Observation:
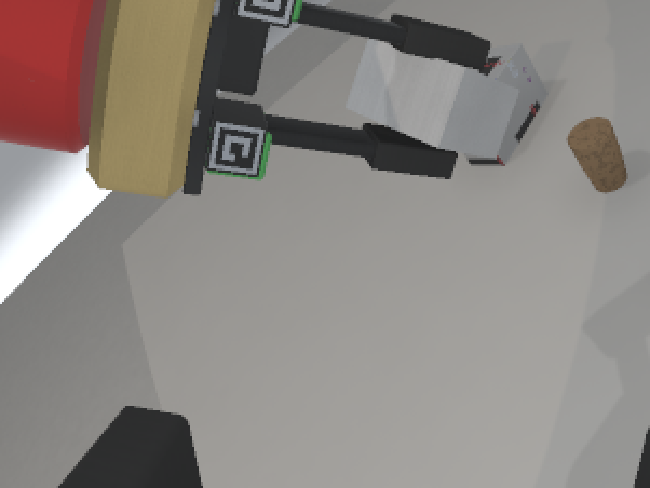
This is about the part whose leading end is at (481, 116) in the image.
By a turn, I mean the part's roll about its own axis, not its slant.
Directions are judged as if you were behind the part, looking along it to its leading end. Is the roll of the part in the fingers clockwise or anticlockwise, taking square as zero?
Anticlockwise
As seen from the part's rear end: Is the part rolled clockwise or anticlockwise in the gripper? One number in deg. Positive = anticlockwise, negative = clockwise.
+9
